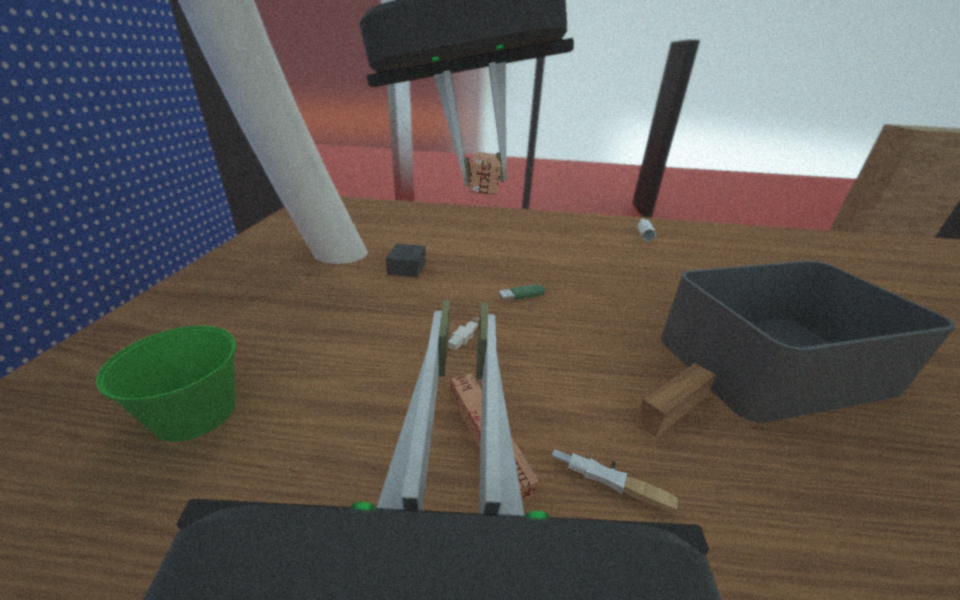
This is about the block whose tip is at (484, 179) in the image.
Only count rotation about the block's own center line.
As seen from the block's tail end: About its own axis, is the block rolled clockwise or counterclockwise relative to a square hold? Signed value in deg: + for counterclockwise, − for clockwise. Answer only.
15
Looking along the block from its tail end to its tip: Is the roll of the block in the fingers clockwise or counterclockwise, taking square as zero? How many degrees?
Counterclockwise, 15 degrees
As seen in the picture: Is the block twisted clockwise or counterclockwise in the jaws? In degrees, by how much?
Clockwise, 15 degrees
